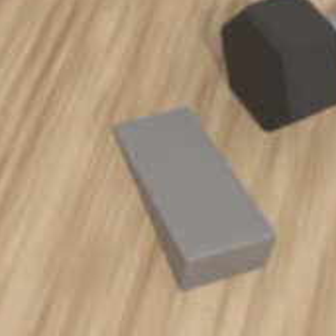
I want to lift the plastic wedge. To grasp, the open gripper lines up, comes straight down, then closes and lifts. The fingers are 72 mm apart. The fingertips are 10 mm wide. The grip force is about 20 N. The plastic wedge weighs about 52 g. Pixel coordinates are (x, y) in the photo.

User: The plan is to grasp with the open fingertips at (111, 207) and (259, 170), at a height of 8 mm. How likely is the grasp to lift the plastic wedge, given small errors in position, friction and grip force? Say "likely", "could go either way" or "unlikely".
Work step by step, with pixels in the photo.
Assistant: Way in: clear.
The fingers overlap it by 9 mm from their tips.
Width at the pads: 40 mm
Once gripped, the pads press on it head-on.
Weight: about 52 g
Center of mass: (196, 205), 10 mm horizontally from the middle of where it's gripped
The pads can hold that.
Answer: likely
